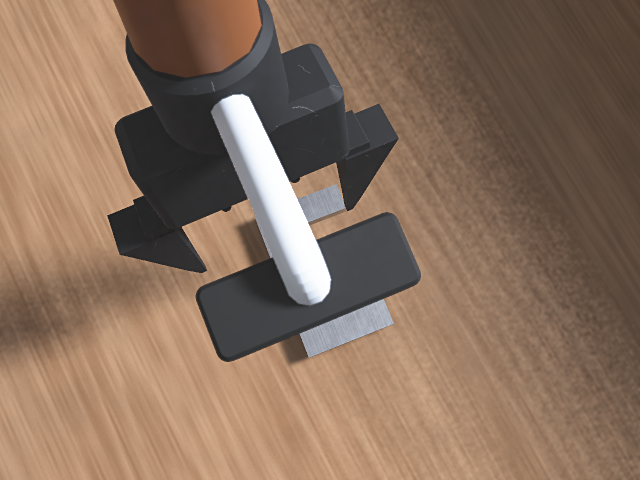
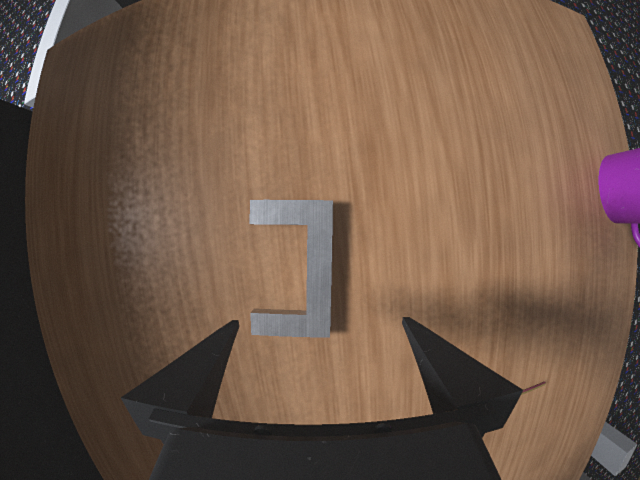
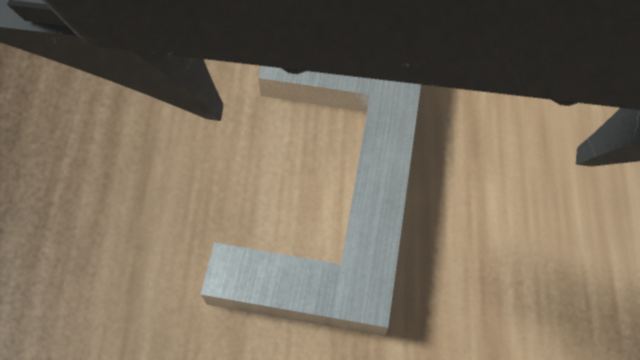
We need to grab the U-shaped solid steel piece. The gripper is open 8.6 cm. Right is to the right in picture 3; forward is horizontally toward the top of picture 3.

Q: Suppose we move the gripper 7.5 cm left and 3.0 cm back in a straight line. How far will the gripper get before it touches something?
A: All the way
